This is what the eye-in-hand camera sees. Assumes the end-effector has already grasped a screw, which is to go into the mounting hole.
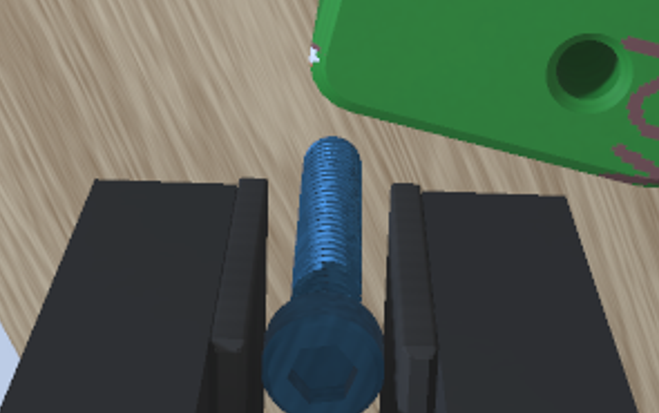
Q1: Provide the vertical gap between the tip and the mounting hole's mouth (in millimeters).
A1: 16.9 mm
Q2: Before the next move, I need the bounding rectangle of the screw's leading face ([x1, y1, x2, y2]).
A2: [303, 135, 361, 188]
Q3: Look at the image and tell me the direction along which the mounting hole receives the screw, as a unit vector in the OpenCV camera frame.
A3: [0.06, -0.39, 0.92]
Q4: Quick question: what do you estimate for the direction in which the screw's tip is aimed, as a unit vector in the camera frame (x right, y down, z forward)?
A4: [0.04, -0.36, 0.93]
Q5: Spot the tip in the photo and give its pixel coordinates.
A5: (332, 162)
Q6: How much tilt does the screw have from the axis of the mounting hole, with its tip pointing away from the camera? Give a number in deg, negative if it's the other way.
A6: 2
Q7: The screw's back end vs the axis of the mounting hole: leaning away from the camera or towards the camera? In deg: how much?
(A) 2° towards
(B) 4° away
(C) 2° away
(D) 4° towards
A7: A
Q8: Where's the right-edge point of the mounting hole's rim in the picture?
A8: (621, 70)
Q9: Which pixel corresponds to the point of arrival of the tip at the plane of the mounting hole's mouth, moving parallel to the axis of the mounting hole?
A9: (342, 76)
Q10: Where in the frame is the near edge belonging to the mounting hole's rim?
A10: (587, 44)
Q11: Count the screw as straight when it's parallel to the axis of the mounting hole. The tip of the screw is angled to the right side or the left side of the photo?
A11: It is angled to the left side.
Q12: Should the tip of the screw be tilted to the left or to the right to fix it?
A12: The tip should be tilted to the right.
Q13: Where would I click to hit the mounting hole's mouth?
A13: (589, 74)
